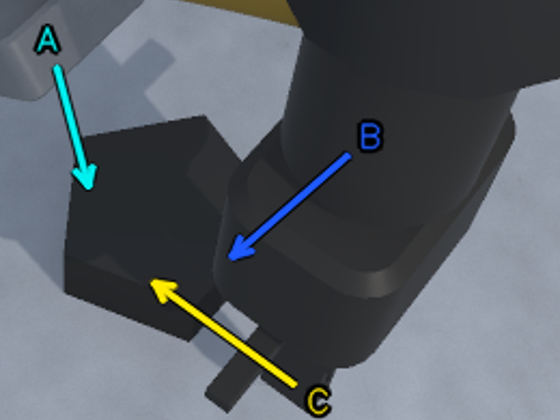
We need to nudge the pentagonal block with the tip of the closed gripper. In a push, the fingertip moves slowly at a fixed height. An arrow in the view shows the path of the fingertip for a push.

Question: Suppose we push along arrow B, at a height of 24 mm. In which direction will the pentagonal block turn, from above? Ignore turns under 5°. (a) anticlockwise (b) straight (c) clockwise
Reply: c
